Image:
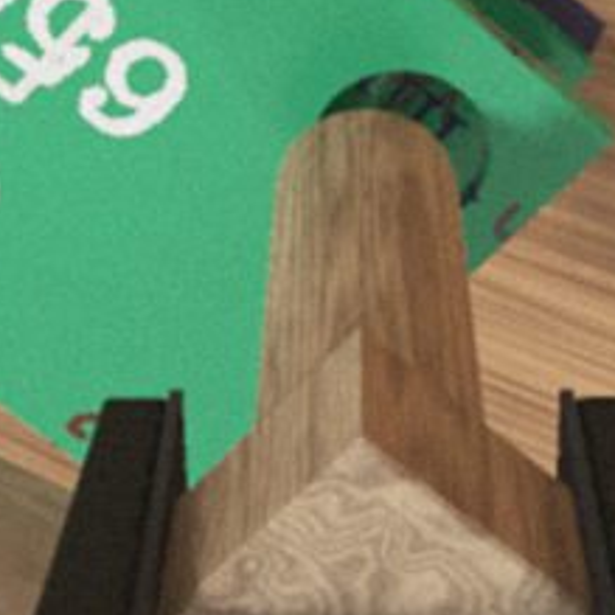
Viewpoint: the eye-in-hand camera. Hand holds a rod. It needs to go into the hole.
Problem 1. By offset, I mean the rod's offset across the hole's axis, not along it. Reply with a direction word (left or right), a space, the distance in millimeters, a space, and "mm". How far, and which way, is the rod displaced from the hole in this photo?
left 4.7 mm
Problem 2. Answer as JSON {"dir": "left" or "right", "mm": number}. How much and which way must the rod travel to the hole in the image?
{"dir": "right", "mm": 4.7}
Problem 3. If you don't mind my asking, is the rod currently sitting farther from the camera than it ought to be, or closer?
closer
